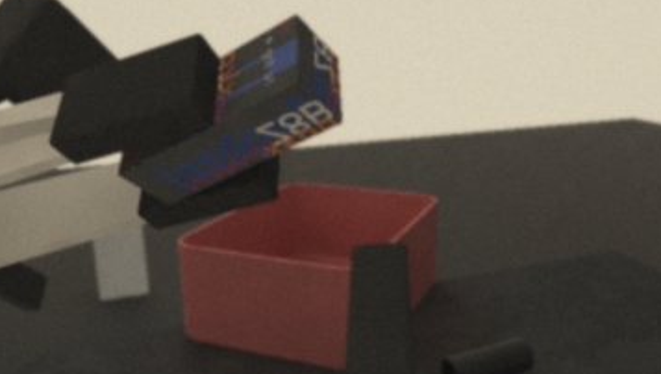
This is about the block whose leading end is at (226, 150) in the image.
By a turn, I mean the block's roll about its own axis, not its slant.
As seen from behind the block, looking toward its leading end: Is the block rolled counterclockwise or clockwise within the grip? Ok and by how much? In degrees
clockwise, 13°
